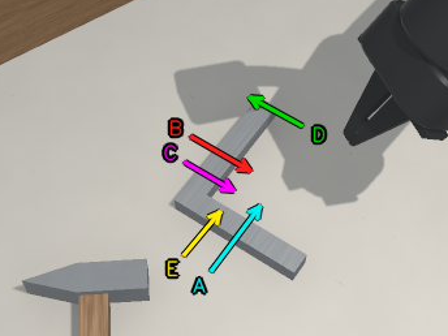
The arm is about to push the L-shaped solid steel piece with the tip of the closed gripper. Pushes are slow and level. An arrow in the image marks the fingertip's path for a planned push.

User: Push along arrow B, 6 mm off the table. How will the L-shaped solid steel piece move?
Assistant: It slides, and turns clockwise by about 25° (seen from above).
